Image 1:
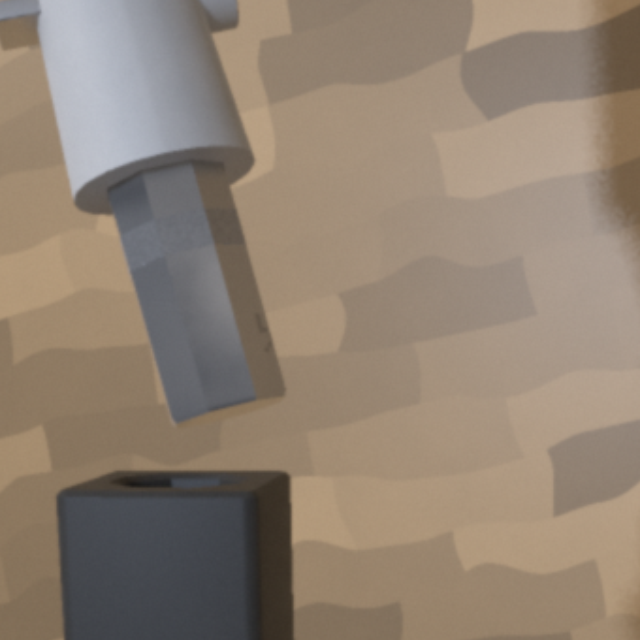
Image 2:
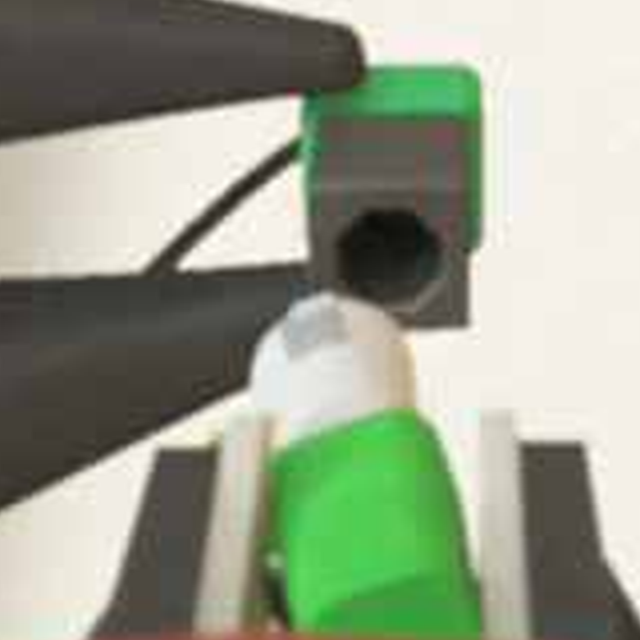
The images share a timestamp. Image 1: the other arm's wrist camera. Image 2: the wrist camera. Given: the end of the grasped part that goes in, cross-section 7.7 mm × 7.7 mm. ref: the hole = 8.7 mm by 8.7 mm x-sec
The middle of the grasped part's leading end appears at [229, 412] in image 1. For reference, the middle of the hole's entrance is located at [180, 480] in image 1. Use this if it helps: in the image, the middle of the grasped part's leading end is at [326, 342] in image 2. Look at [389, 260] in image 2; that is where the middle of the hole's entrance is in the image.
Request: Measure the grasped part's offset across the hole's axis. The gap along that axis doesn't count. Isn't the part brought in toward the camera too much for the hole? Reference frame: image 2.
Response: No
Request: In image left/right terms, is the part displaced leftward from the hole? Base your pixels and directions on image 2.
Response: Yes
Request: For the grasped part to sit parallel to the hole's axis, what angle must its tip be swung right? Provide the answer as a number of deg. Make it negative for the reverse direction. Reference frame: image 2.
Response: 4
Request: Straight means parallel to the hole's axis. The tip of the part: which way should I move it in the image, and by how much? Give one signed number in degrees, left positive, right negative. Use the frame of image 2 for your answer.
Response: -4°
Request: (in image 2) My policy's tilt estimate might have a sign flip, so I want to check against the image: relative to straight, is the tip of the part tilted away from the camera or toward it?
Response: The tip is tilted away from the camera.
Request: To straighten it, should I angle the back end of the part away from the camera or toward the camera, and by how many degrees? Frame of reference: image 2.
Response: Away from the camera, 16 degrees
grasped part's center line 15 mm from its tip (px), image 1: [167, 191]
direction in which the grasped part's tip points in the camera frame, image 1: [0.26, 0.96, 0.07]
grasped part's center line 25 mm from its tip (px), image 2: [341, 408]
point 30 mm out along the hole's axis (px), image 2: [381, 436]
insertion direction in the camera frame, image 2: [0.00, -0.29, 0.96]
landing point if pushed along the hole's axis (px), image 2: [329, 314]
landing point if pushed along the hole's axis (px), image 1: [232, 489]
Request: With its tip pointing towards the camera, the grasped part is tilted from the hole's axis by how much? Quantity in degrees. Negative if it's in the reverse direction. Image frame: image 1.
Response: 9
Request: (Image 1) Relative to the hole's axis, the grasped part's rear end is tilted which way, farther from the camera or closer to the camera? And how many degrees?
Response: 9° farther
